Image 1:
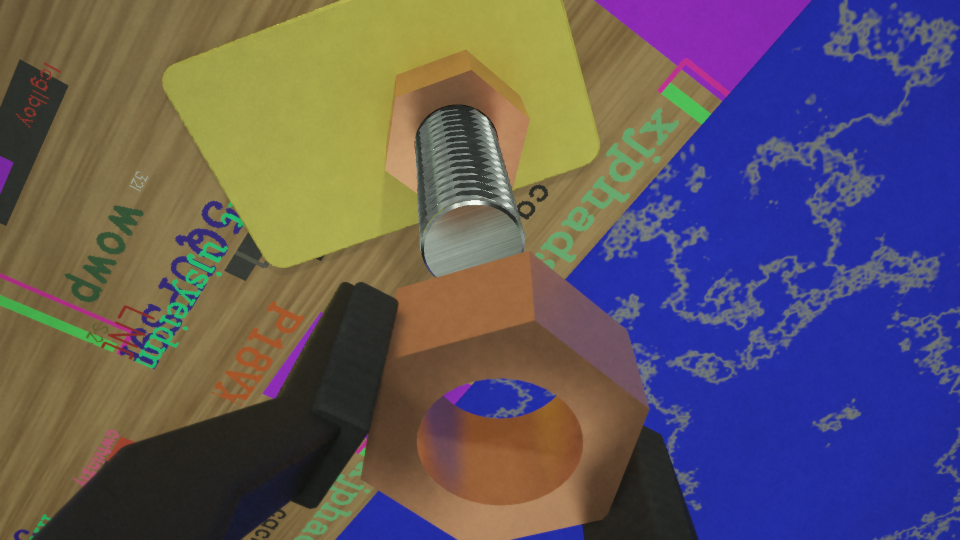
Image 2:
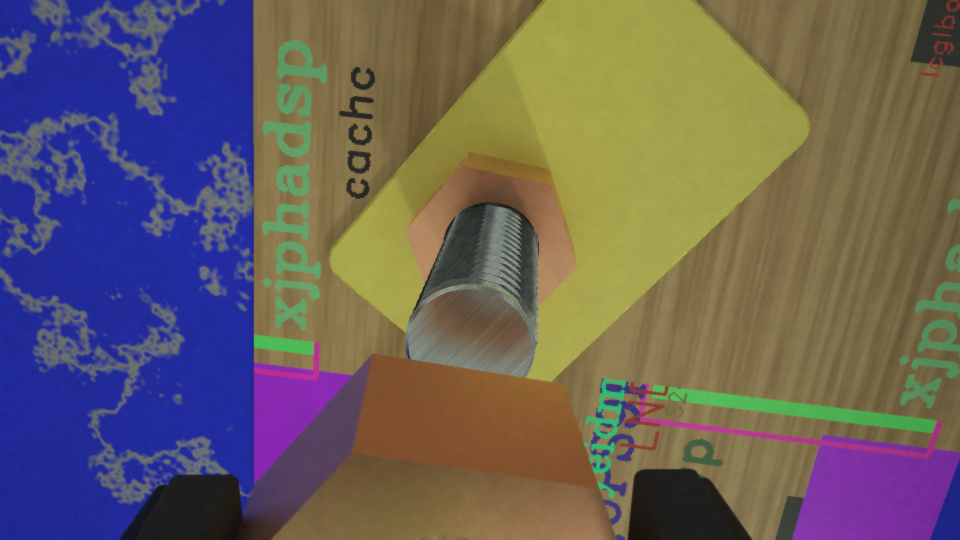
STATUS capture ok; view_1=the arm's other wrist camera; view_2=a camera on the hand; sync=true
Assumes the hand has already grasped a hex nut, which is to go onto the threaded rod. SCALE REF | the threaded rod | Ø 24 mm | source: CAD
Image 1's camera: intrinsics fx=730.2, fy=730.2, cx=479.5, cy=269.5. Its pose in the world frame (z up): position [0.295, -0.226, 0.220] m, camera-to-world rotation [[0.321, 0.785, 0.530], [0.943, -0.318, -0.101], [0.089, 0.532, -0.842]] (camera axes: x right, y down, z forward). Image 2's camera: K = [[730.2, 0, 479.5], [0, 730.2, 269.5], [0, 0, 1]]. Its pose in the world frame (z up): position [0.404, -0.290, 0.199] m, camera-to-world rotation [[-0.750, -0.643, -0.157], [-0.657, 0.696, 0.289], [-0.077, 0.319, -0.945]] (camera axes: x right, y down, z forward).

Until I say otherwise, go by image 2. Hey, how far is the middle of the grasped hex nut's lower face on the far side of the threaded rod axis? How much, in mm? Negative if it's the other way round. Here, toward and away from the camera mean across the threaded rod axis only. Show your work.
Image 2: leading end at (439, 507), threaded rod at (469, 347)
Image 1: leading end at (499, 362), threaded rod at (473, 248)
Let g be the gap along the axis, d the offset away from image 2's camera, and s the offset to the right in image 2
s ≈ 0.5 mm
In image 2 it looks 19.9 mm out along the axis: 0.43 g + 0.9 d = 19.9
In image 1 it looks 20.0 mm out along the axis: 0.51 g - 0.57 d - 0.64 s = 20.0
Solving: g = 42.1 mm, d = 2.0 mm
Answer: 2.0
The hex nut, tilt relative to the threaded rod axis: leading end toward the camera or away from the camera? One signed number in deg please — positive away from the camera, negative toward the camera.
2
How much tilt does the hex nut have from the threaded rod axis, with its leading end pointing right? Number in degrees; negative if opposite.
-7
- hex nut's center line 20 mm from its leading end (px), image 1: (499, 443)
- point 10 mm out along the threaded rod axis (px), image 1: (477, 272)
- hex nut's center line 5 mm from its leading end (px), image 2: (439, 535)
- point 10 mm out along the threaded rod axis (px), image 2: (464, 373)
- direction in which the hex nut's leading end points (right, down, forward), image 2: [-0.05, -0.32, 0.95]
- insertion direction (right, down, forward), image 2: [0.08, -0.32, 0.94]
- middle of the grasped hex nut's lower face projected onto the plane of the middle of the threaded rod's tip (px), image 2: (469, 358)
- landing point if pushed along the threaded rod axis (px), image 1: (478, 240)
